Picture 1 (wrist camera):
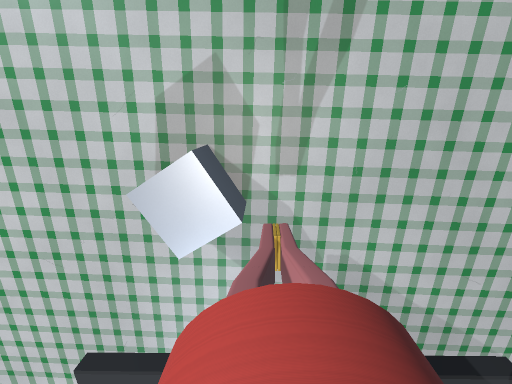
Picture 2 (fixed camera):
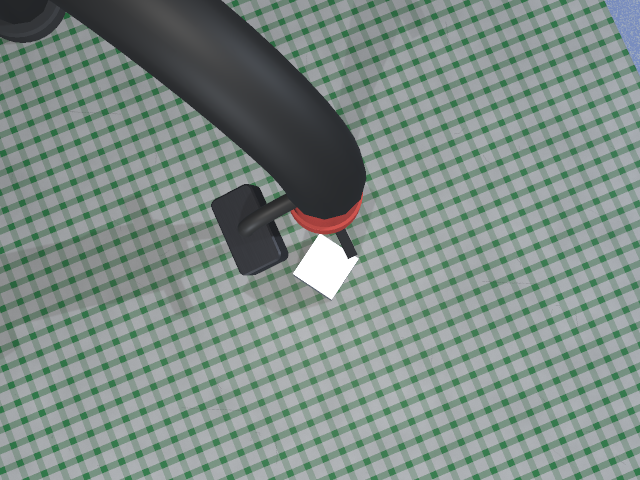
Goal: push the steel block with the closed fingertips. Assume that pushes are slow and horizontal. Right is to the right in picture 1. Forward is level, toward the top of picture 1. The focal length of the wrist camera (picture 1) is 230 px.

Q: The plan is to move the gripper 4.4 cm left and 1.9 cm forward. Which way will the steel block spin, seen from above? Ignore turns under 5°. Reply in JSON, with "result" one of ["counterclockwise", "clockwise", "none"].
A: {"result": "counterclockwise"}
